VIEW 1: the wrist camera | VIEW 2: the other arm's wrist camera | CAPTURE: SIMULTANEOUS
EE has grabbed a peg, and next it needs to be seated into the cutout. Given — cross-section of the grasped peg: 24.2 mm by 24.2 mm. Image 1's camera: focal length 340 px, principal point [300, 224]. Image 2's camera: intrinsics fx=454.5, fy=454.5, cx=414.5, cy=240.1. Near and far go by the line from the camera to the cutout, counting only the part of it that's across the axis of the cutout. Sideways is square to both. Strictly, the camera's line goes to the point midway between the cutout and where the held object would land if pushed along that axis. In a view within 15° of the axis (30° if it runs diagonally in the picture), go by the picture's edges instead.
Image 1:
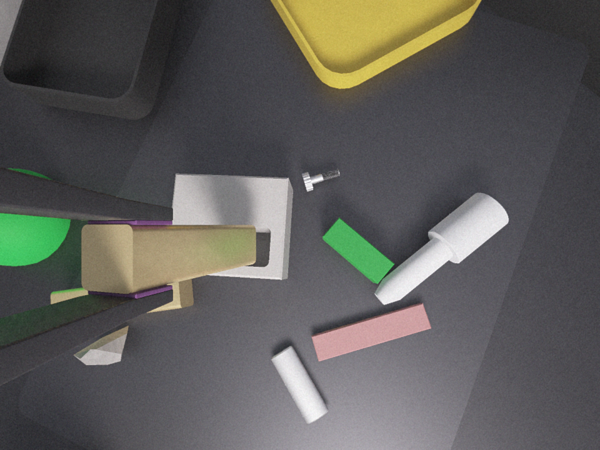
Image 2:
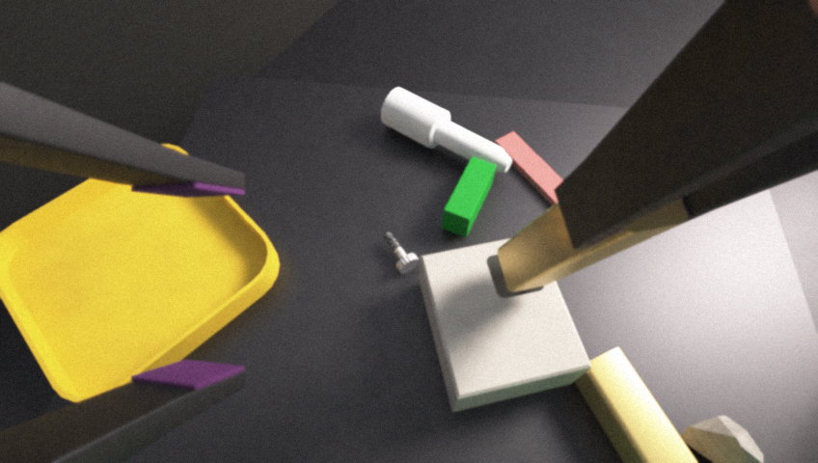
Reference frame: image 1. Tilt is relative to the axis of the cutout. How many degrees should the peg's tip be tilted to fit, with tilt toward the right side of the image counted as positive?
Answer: -15°
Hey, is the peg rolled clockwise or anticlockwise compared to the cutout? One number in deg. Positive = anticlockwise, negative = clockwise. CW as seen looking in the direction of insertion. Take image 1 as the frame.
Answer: 2
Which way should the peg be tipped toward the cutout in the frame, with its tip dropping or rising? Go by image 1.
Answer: dropping
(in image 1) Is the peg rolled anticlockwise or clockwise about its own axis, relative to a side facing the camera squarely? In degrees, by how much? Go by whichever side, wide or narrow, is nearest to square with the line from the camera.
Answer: clockwise, 6°
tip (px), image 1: [238, 244]
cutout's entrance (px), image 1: [250, 246]
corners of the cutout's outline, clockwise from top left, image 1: [232, 225], [271, 227], [268, 267], [229, 265]
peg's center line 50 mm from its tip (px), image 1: [186, 249]
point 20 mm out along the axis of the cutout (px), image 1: [243, 243]
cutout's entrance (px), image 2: [514, 272]
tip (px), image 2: [523, 265]
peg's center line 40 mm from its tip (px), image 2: [561, 243]
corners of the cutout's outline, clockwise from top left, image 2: [484, 256], [529, 247], [546, 289], [499, 299]
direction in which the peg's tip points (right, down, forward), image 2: [-0.19, 0.30, 0.93]
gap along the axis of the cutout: 16.2 mm
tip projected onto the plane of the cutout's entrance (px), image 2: [517, 279]
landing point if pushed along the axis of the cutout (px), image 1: [244, 246]
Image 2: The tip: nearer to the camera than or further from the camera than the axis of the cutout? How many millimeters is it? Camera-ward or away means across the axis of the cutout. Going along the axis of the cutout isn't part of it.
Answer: nearer, 3.1 mm
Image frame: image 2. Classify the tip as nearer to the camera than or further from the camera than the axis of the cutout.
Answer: nearer
